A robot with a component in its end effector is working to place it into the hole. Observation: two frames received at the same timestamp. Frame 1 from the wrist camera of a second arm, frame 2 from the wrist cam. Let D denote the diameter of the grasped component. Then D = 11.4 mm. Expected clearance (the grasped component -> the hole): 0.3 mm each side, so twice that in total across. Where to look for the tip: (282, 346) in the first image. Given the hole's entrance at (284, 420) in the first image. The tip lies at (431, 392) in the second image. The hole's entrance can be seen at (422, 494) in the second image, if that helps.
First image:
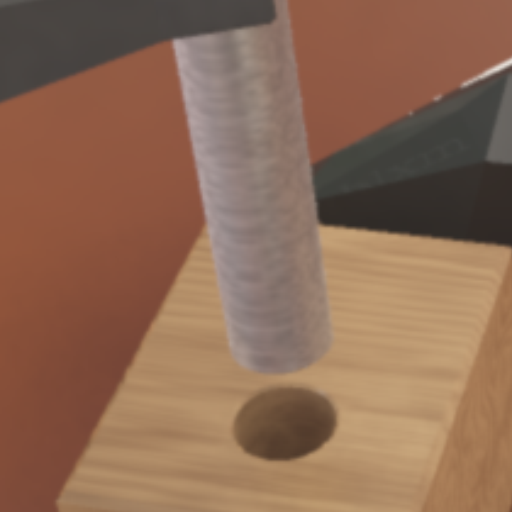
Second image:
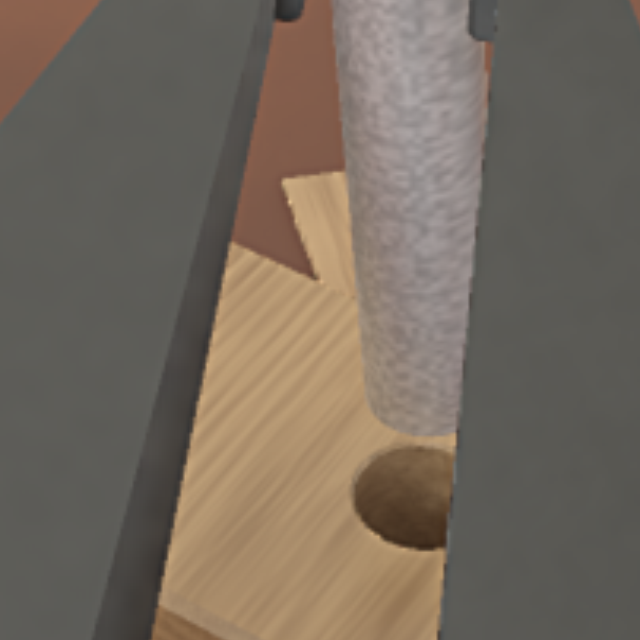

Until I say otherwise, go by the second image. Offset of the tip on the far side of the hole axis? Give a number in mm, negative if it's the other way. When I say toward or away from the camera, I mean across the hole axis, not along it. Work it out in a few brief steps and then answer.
The second image: tip at (431, 392), hole at (422, 494)
The first image: tip at (282, 346), hole at (284, 420)
Let g be the gap along the axis, d the offset away from the second image's camera, and s the offset to the right in the second image
s ≈ 0.0 mm
In the second image it looks 8.4 mm out along the axis: 0.68 g + 0.74 d = 8.4
In the first image it looks 1.2 mm across the axis (right is positive): 1.0 d + 0.04 s = 1.2
Solving: g = 11.0 mm, d = 1.2 mm
So: 1.2
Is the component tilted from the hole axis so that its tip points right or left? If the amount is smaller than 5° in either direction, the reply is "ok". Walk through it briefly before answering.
Tip at (431, 392)
30 mm back along its center line: (414, 113)
If it were straight, that would be at (457, 116)
The difference has a component of 43.2 px left
At about 12.82 px/mm, that's 43.2 / 12.82 = 3.4 mm
Its upper end leans asin(3.4 / 30) = 7° that way, so its tip points right
So: right
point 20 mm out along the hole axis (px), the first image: (262, 287)
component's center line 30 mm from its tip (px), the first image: (243, 102)
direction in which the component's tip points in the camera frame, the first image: [0.10, 0.78, 0.61]
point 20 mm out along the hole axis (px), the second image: (438, 326)
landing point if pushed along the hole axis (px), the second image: (423, 484)
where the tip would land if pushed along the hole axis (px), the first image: (294, 418)
